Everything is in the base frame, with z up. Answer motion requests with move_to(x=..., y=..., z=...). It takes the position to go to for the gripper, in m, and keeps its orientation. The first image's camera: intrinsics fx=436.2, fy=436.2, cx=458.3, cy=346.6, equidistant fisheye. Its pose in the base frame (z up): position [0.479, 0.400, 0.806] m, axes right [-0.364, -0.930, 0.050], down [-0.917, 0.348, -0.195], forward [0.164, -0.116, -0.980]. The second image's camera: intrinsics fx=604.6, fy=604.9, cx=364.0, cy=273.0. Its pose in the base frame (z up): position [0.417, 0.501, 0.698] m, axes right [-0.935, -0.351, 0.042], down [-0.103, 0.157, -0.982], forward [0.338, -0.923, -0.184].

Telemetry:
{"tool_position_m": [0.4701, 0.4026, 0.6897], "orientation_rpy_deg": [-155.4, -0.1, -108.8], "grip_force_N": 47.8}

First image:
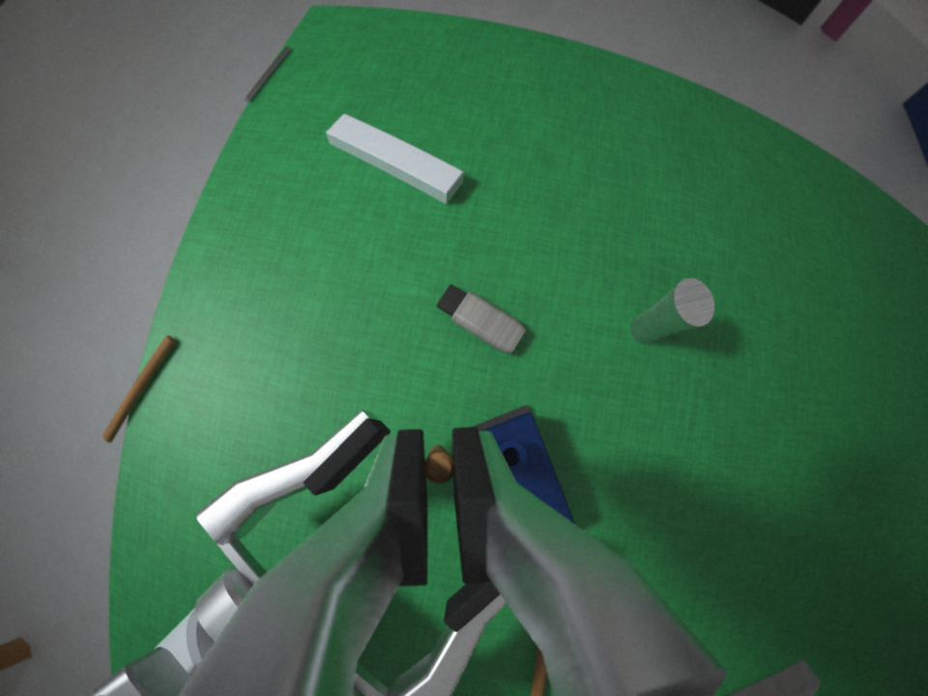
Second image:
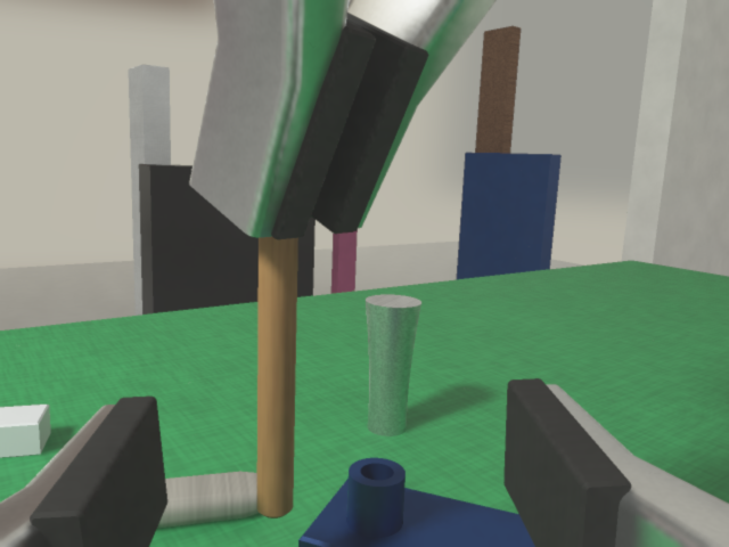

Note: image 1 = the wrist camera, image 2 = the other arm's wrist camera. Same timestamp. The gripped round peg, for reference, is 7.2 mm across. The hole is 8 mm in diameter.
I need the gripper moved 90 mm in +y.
move_to(x=0.4701, y=0.4926, z=0.6897)
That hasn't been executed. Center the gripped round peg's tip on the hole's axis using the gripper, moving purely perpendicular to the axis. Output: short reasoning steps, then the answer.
Now at [0.4701, 0.4026, 0.6897]
Move by [-0.0123, -0.0272, 0.0000]
x: 0.4701 - 0.0123 = 0.4578
y: 0.4026 - 0.0272 = 0.3754
z: 0.6897 + 0.0000 = 0.6897
=> move_to(x=0.4578, y=0.3754, z=0.6897)
